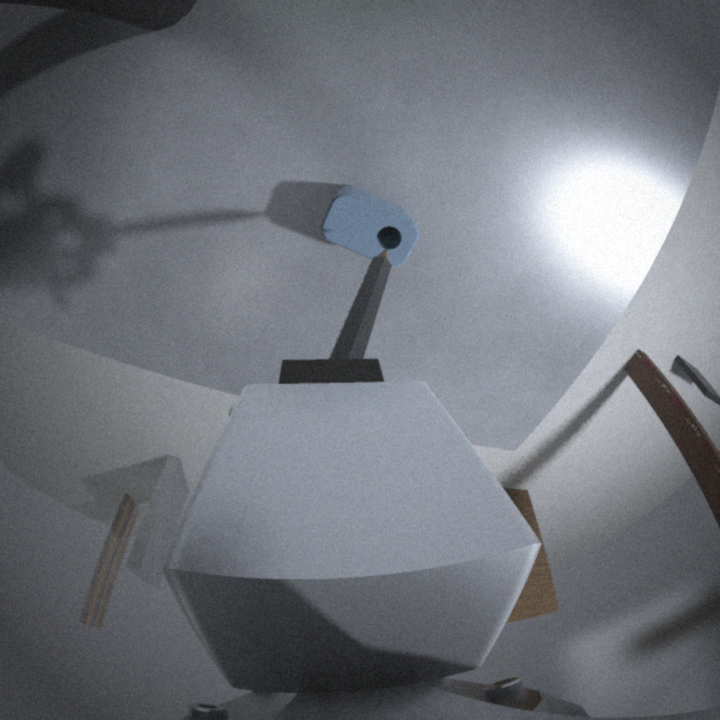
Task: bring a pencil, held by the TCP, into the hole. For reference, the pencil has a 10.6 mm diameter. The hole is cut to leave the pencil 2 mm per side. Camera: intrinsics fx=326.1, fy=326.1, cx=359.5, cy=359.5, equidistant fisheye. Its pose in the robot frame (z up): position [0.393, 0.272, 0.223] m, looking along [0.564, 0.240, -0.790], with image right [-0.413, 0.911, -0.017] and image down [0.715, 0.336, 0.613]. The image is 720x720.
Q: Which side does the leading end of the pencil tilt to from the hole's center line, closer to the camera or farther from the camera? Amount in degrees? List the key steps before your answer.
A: Leading end at (386, 249)
50 mm back along its center line: (368, 297)
If it were straight, that would be at (393, 291)
The difference has a component of 2.7 px farther from the camera
At about 2.36 px/mm, that's 2.7 / 2.36 = 1.1 mm
Its tail end leans asin(1.1 / 50) = 1° that way, so its leading end points closer to the camera
Final answer: closer, 1°
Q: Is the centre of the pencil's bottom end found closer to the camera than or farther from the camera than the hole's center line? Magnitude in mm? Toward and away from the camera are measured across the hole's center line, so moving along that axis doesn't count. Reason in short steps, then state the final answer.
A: Leading end at (386, 249), hole at (389, 238)
Gap along the axis ≈ 25.6 mm
Pushed straight in, it lands at (383, 235)
Its miss has a component of 3.1 px closer to the camera
Scale that way ≈ 1.62 px/mm
Offset = 3.1 / 1.62 = 1.9 mm
Final answer: closer, 1.9 mm
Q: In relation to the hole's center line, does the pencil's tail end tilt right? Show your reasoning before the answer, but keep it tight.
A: Leading end at (386, 249)
50 mm back along its center line: (368, 297)
If it were straight, that would be at (393, 291)
The difference has a component of 26.3 px left
At about 2.64 px/mm, that's 26.3 / 2.64 = 10.0 mm
Its tail end leans asin(10.0 / 50) = 12° that way, so its leading end points right
Final answer: no
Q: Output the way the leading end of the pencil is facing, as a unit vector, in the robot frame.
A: [-0.14, 0.15, -0.98]
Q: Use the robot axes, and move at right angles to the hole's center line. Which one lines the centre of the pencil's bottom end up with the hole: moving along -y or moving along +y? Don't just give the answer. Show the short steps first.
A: Move right ≈ 2.7 mm, along [-0.60, 0.80, 0.00]
Move farther from the camera ≈ 1.9 mm, along [0.80, 0.60, 0.00]
y: 2.7 × 0.8 + 1.9 × 0.6 = 3.3 mm
Final answer: +y
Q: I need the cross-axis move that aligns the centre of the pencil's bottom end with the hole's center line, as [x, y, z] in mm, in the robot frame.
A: [-0.2, 3.3, 0.0]
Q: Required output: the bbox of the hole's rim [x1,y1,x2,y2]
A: [376, 226, 401, 249]
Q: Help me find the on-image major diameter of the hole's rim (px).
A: 25 px
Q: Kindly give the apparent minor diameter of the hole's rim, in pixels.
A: 23 px
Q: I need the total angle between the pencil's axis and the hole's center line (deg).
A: 12°
